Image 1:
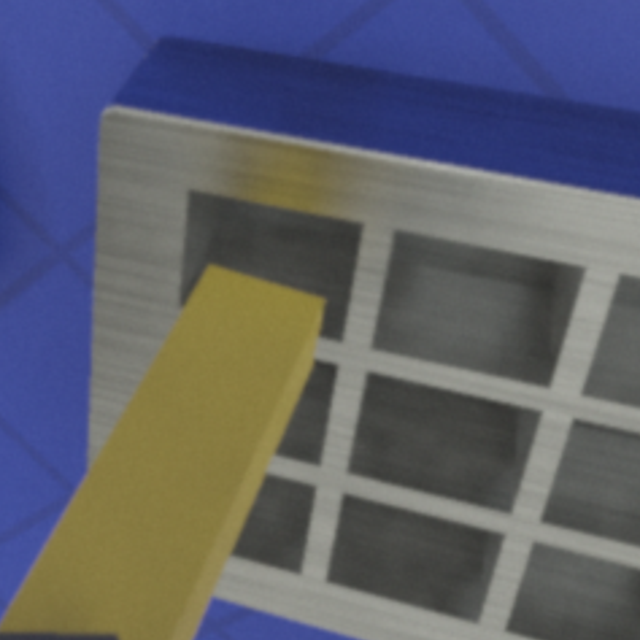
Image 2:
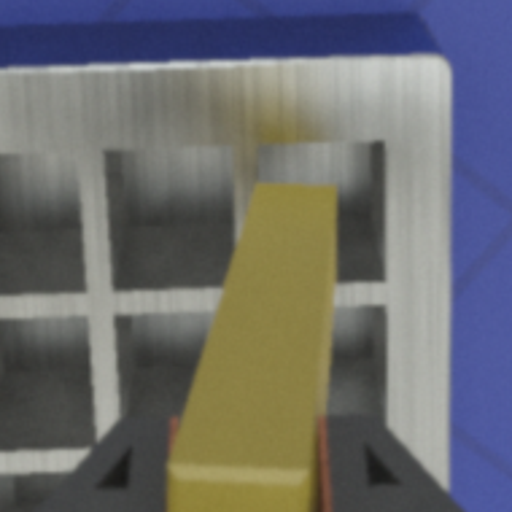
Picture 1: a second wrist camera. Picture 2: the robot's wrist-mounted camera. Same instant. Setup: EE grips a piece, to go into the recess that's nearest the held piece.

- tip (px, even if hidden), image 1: (263, 311)
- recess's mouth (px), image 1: (266, 266)
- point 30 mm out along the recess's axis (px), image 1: (214, 402)
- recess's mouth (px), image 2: (322, 214)
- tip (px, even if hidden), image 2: (296, 233)
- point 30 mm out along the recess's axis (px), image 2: (337, 312)
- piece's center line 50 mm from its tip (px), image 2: (267, 391)
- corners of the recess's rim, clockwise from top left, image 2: (256, 144), (385, 140), (387, 282), (261, 286)
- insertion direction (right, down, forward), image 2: [-0.02, -0.21, 0.98]
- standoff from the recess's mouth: 4.3 mm
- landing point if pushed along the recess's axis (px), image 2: (295, 220)
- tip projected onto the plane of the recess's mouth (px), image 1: (269, 294)
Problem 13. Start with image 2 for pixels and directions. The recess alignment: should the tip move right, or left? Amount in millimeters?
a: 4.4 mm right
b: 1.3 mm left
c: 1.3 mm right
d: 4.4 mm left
a
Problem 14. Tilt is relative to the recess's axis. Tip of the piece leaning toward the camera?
No
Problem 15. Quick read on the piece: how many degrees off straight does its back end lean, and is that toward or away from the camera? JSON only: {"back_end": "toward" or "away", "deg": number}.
{"back_end": "toward", "deg": 6}
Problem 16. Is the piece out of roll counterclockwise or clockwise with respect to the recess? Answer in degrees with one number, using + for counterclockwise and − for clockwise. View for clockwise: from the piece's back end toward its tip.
-2
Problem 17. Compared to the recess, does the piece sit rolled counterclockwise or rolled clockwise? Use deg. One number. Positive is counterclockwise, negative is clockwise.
-2
